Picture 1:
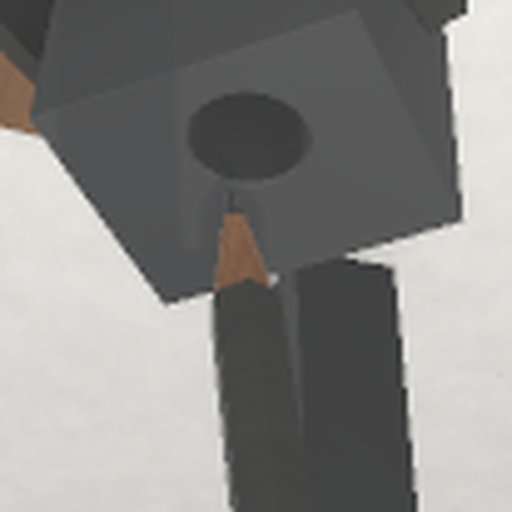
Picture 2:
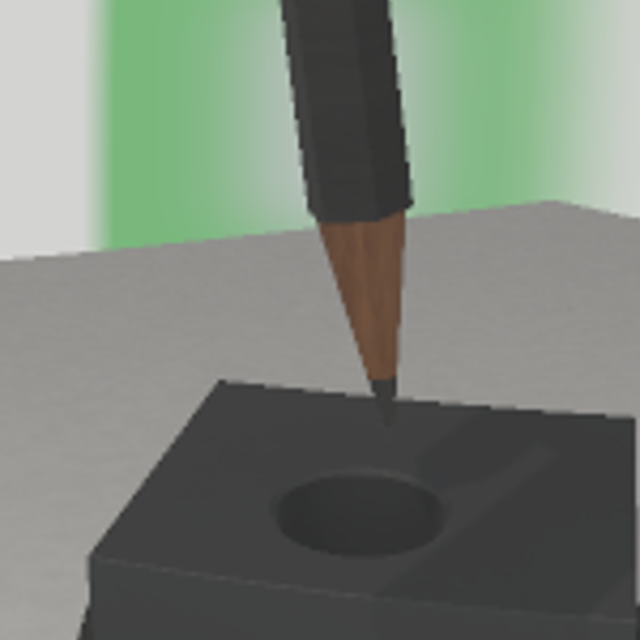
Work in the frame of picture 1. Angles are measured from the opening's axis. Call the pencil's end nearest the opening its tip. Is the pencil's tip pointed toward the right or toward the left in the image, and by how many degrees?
Toward the left, 7°
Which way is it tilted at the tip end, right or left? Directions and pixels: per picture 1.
left
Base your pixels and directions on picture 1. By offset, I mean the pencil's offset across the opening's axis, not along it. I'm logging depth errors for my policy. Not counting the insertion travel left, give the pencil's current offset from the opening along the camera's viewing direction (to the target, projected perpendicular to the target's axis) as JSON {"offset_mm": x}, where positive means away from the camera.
{"offset_mm": 1.6}
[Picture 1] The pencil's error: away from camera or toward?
Away from the camera.
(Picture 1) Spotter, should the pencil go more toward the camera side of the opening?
Yes
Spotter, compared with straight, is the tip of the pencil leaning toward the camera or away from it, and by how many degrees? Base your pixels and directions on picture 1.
Away from the camera, 5°
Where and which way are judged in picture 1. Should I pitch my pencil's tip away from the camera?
No.
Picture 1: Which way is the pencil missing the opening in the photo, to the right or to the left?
It's missing it to the left.
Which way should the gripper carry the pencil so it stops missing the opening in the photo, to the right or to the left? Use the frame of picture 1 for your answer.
It should carry it to the right.
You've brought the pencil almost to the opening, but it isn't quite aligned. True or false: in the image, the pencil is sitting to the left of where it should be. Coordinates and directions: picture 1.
True
